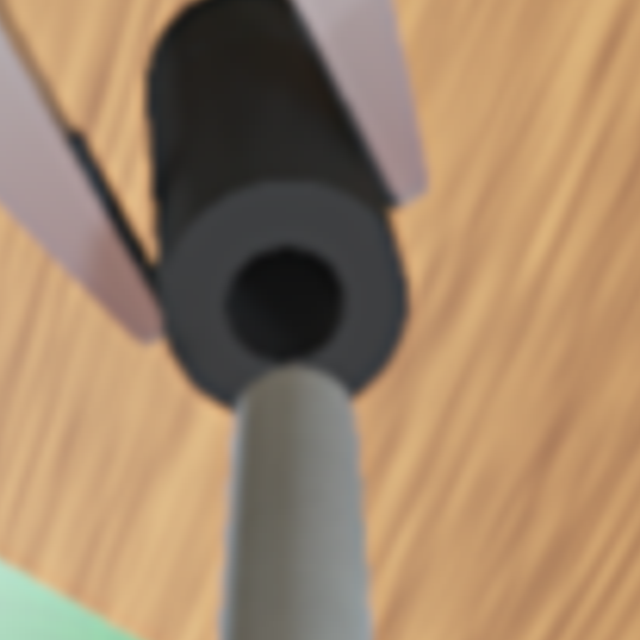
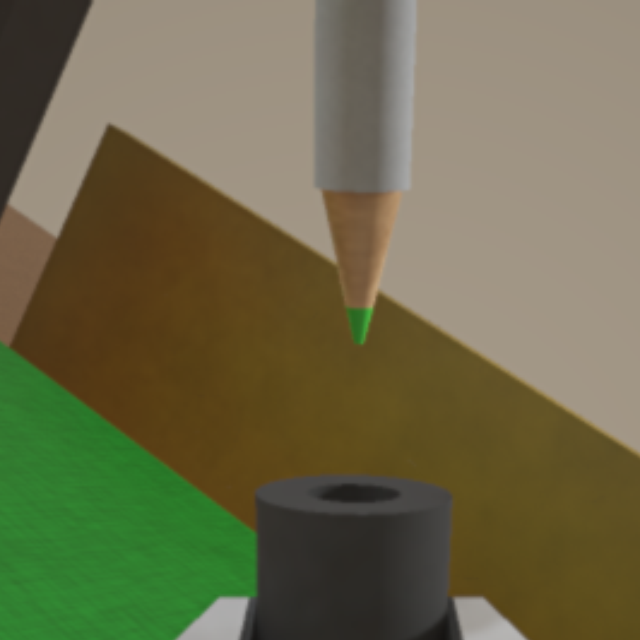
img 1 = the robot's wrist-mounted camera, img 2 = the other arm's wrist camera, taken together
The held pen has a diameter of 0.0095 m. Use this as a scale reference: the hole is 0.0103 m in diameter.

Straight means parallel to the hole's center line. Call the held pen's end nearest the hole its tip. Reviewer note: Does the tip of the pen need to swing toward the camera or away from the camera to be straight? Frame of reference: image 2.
The tip needs to swing 9° toward the camera.
